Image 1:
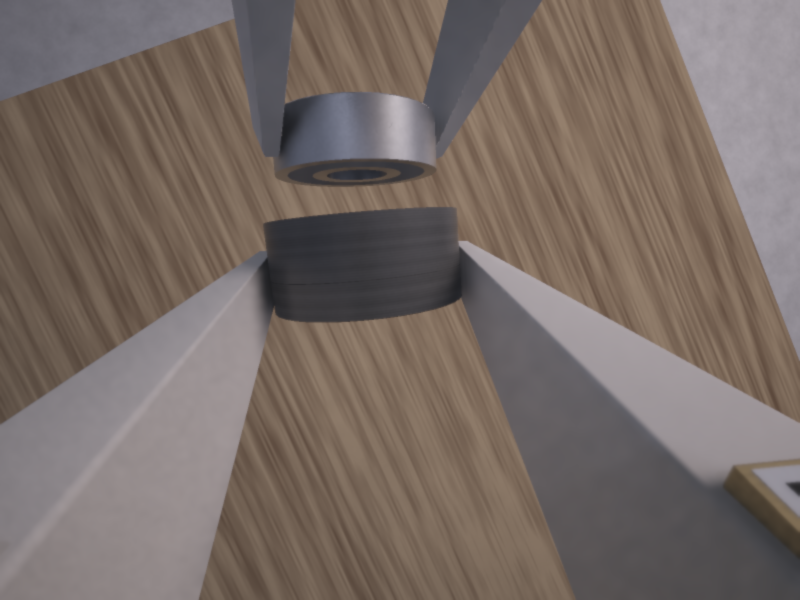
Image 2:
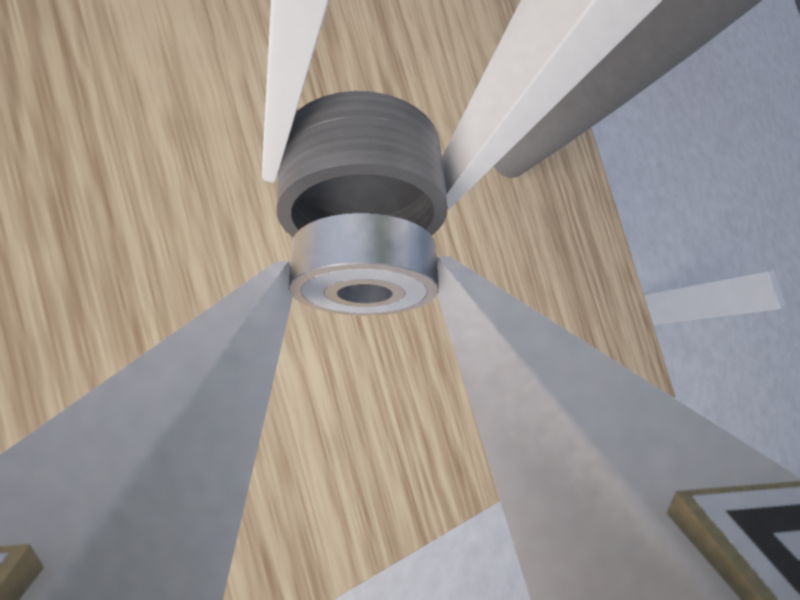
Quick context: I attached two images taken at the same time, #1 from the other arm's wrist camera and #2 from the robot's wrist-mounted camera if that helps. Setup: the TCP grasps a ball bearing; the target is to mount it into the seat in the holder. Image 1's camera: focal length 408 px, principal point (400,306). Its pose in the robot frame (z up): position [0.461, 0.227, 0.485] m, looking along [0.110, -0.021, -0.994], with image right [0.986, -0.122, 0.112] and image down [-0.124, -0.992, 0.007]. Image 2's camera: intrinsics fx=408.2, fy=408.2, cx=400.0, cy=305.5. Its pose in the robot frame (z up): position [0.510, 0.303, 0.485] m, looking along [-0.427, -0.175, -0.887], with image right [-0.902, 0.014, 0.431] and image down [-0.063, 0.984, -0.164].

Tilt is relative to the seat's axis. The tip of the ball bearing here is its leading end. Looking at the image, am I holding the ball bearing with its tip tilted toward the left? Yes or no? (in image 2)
No
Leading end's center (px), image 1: (357,175)
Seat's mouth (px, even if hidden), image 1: (361,216)
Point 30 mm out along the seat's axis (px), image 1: (350,107)
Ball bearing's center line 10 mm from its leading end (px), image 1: (354,138)
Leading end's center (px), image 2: (365,251)
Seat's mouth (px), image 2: (363,218)
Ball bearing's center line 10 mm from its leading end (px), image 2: (364,280)
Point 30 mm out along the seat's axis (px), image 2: (367,305)
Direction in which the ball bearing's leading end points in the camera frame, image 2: [-0.02, -0.95, 0.32]
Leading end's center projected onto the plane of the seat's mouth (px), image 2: (363,219)
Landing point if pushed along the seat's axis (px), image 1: (361,217)
